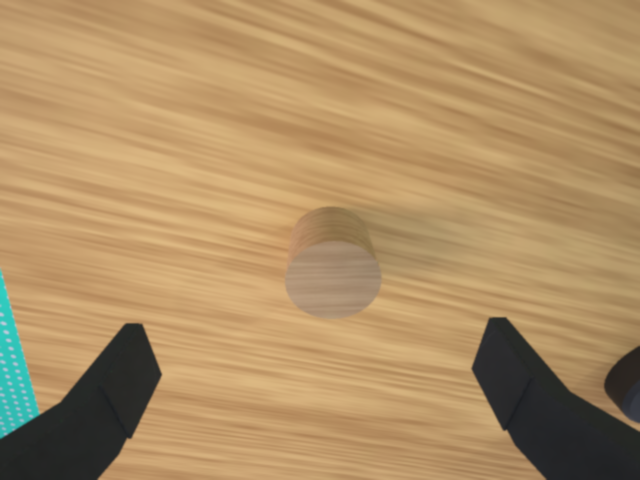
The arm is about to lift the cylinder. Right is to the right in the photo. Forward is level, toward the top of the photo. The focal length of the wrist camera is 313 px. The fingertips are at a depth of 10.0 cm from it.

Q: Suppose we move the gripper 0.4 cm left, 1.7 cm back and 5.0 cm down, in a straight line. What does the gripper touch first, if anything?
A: Nothing
